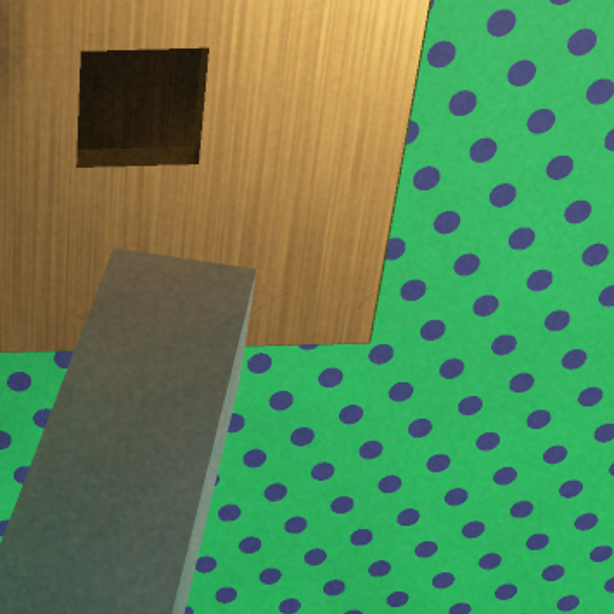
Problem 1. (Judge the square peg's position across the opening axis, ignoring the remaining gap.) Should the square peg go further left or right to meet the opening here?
right

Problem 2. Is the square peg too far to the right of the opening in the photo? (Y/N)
N

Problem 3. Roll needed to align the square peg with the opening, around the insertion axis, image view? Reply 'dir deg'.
ccw 2

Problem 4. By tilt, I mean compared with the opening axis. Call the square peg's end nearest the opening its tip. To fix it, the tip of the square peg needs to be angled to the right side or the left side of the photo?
It needs to be angled to the left side.

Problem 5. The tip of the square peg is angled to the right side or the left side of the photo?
It is angled to the right side.

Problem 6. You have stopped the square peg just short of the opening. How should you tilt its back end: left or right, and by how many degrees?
Right, 16°

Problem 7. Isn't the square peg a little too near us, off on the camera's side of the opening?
Yes

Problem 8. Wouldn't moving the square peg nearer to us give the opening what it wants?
No
